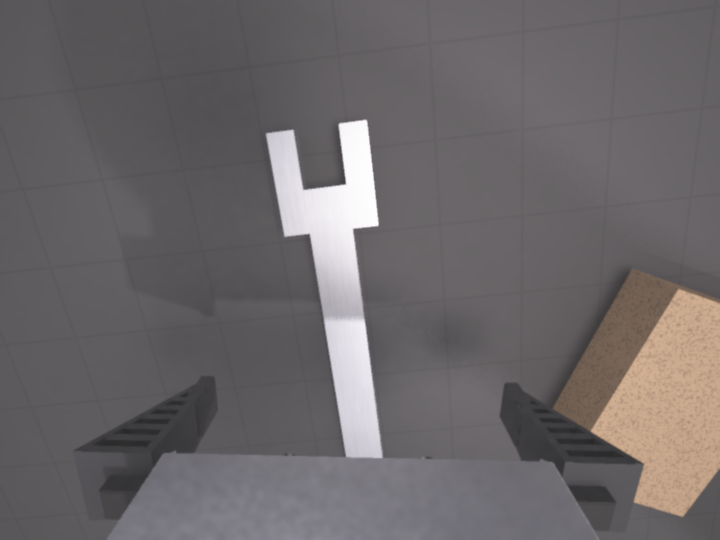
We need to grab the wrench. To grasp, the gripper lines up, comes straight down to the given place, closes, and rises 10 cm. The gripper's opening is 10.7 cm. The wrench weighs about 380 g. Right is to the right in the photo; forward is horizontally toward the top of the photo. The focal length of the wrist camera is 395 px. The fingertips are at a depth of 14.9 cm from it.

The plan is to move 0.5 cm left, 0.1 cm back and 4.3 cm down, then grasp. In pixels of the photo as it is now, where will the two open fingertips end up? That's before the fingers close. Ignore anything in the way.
(238, 343) and (460, 348)

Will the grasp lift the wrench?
Yes.
